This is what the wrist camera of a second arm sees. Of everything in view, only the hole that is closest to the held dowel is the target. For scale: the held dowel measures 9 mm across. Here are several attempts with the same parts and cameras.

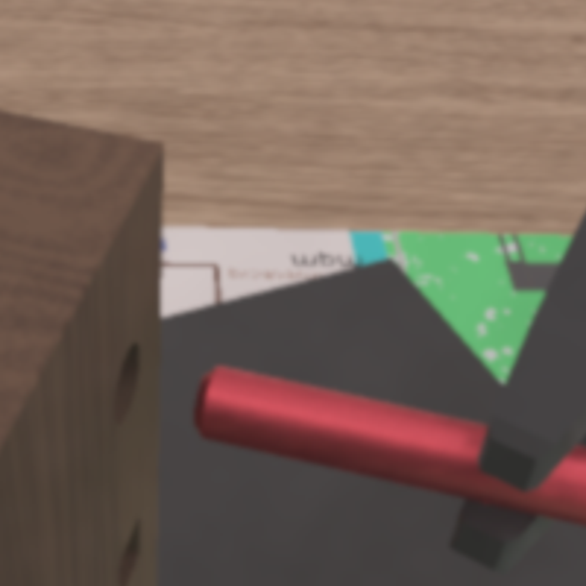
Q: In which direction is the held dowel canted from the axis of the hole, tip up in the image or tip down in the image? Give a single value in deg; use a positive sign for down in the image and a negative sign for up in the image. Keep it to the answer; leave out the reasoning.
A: 0
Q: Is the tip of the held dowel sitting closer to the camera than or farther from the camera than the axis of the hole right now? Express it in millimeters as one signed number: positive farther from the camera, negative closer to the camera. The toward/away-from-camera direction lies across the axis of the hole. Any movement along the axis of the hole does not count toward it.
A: 0.0
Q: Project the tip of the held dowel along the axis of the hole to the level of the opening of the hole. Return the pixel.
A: (127, 383)

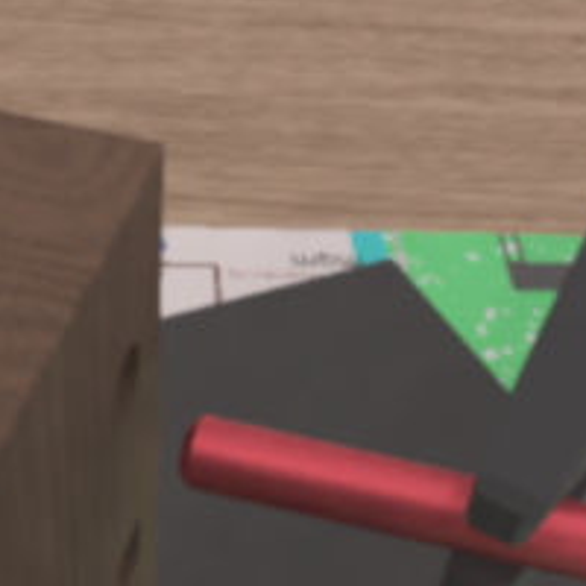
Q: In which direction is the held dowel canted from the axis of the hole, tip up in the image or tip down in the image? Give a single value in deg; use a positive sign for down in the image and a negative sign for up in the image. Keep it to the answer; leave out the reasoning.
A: 0
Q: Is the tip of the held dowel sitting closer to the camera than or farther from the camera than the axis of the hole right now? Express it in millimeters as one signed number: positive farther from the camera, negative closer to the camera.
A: -1.3
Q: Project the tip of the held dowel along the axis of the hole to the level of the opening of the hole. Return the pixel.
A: (113, 432)

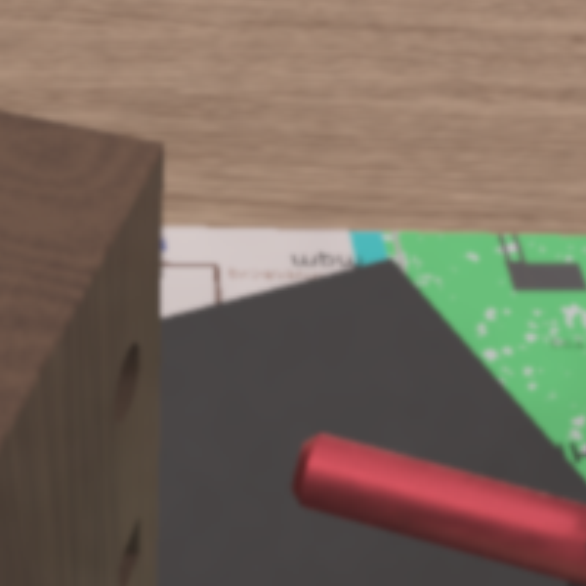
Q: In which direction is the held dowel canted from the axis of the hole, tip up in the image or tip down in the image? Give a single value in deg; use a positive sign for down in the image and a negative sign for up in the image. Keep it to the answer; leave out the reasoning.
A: -2
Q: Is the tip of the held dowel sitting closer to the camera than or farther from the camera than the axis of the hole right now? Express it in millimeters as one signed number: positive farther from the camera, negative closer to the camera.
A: -1.9
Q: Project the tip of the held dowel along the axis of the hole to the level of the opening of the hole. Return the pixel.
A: (114, 424)

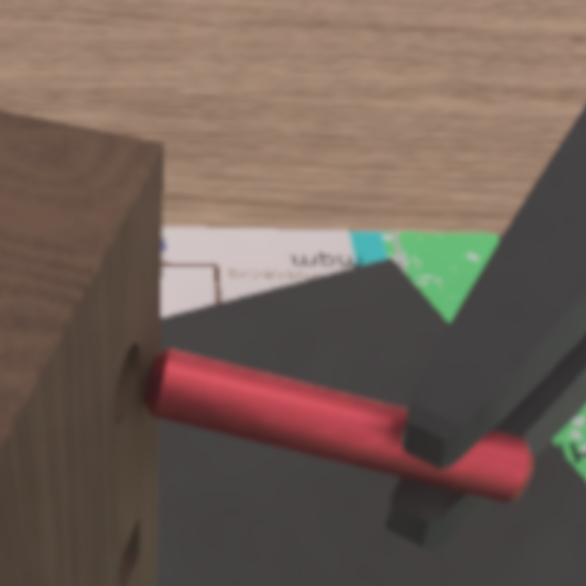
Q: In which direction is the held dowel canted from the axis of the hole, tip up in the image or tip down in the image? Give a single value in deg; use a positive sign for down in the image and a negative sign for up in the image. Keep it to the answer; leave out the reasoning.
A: -1
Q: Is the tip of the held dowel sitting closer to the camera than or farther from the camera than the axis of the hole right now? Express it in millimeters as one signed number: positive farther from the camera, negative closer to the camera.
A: 6.9
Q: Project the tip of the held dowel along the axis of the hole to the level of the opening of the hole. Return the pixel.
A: (141, 378)

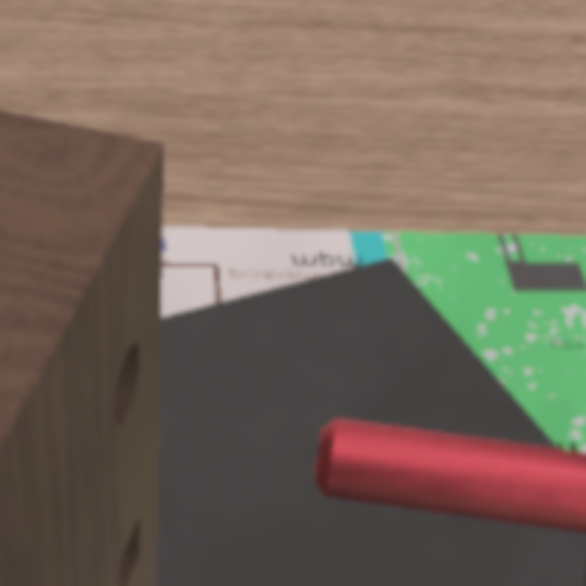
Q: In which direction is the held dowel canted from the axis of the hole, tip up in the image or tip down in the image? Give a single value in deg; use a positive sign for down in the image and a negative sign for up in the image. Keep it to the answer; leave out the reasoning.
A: 5
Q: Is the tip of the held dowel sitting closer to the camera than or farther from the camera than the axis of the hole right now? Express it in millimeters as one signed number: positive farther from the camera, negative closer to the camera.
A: -7.6
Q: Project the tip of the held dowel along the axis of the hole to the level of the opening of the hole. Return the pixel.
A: (106, 407)

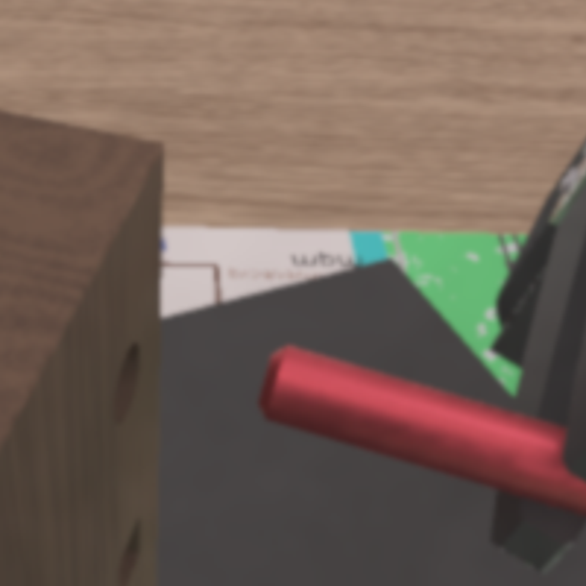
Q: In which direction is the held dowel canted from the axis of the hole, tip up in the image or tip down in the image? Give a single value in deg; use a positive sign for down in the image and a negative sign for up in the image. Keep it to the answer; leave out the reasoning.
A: -4
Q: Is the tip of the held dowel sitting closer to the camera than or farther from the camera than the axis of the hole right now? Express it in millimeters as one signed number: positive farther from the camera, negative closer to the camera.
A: -4.2
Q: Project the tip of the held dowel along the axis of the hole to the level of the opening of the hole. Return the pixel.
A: (126, 348)
